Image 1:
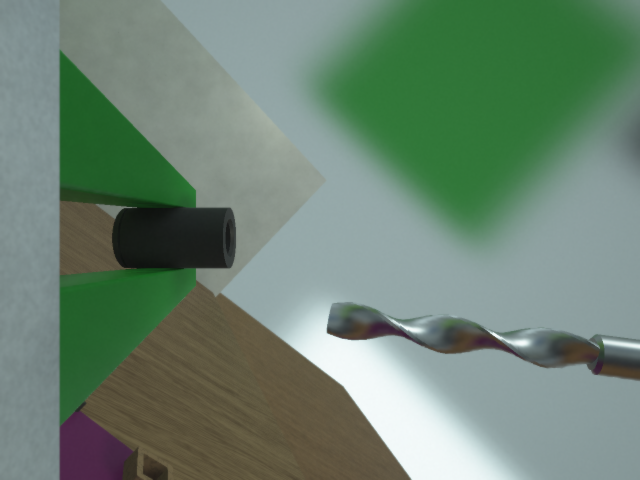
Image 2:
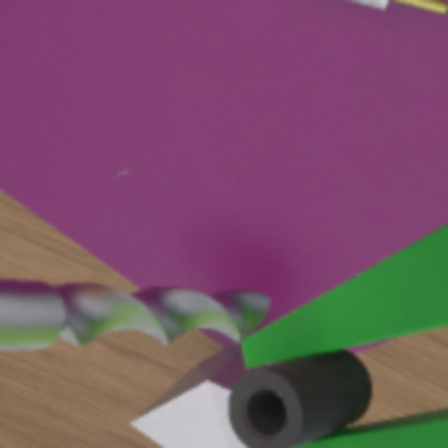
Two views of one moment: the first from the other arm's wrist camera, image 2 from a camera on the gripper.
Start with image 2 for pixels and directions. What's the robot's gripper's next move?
Swing the held item's tail end 6° down in the image and 7° away from the camera, pivoting on its leading end. Shift the held item 14.8 mm down in the image and 19.1 mm away from the camera. Then push it straight in.
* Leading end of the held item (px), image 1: (329, 318)
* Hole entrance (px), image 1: (229, 237)
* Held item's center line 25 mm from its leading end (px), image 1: (455, 335)
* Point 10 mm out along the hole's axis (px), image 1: (271, 237)
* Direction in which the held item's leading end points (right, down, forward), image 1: [-0.98, -0.11, 0.15]
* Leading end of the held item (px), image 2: (252, 316)
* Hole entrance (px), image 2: (264, 412)
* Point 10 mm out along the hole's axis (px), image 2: (231, 424)
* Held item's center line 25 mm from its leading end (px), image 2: (160, 315)
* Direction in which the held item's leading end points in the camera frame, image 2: [0.45, 0.00, 0.89]
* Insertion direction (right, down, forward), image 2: [0.52, -0.13, 0.84]
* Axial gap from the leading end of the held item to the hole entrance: 24.3 mm
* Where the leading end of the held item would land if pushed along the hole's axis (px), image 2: (333, 296)
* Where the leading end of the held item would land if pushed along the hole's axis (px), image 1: (210, 317)
